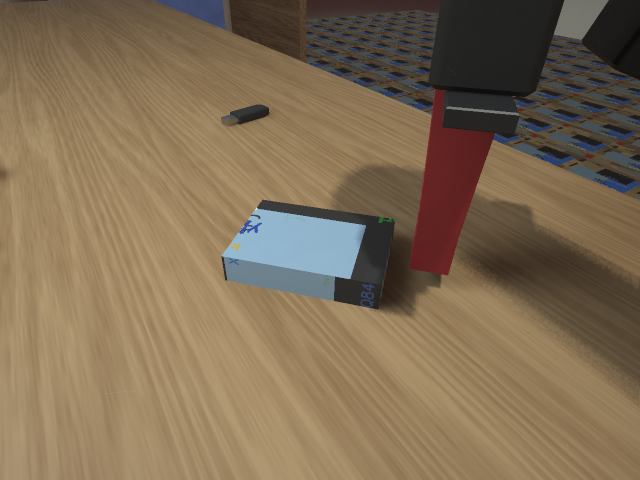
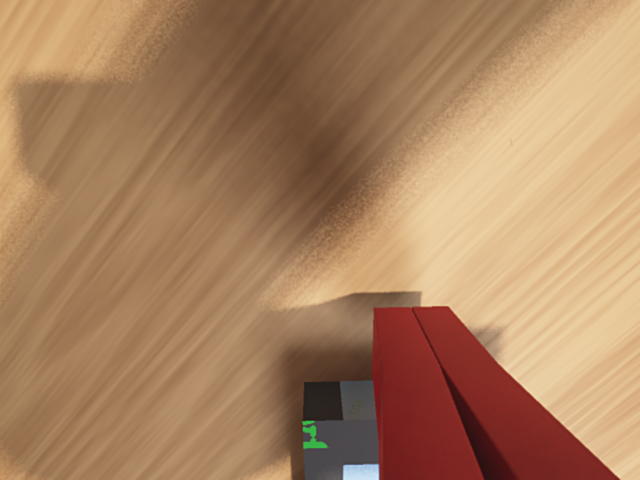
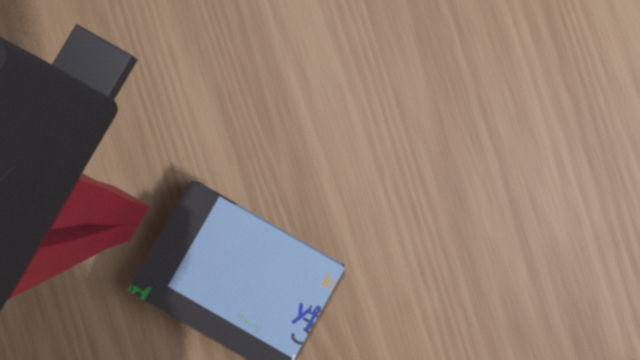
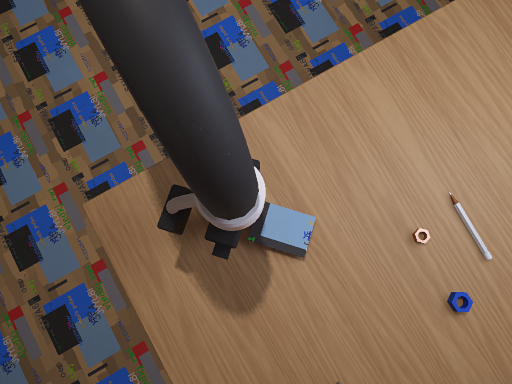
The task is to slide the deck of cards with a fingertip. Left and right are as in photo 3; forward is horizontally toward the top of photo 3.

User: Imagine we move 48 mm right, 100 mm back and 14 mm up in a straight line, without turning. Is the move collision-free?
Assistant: No
